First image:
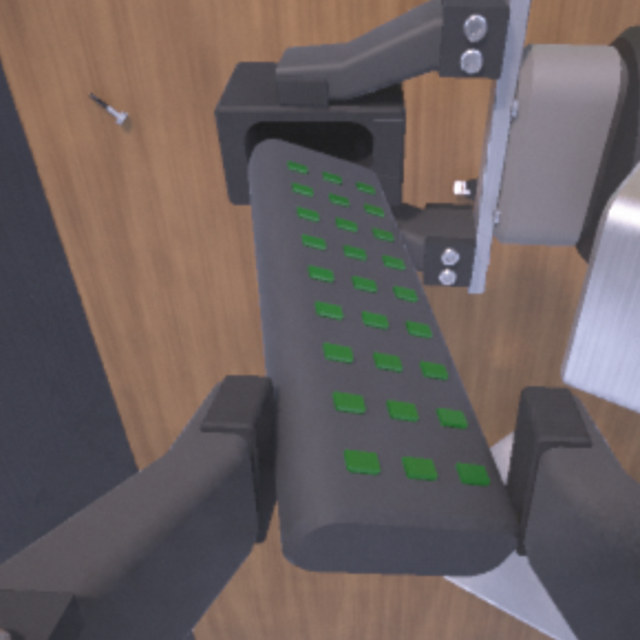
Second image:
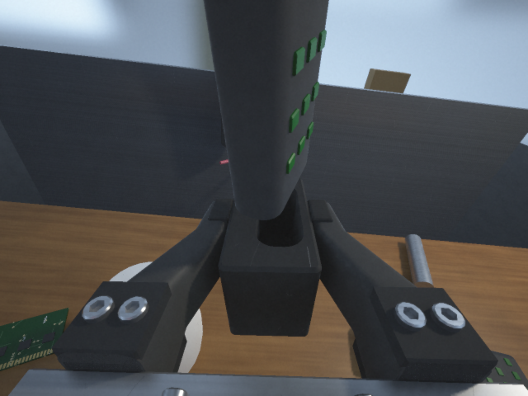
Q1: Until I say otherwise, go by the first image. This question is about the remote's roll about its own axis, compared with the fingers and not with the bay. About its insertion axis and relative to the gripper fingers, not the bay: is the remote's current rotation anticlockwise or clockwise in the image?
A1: clockwise
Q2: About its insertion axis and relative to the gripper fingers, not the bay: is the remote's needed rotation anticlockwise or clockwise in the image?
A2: anticlockwise
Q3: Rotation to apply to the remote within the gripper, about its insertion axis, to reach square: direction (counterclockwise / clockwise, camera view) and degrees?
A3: counterclockwise, 22°
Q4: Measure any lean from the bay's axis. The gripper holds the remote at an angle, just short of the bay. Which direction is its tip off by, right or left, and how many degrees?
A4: Left, 10 degrees
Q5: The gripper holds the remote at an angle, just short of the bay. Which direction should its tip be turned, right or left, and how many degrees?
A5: Right, 10 degrees
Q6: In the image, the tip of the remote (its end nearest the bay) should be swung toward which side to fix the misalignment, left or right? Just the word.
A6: right
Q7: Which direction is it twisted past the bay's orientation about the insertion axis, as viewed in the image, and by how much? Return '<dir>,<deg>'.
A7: clockwise,22
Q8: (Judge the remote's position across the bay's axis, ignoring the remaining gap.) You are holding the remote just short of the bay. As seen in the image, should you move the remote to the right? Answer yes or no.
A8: No
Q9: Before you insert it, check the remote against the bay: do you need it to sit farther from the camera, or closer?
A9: Closer
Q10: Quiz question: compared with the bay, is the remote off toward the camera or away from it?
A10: Away from it
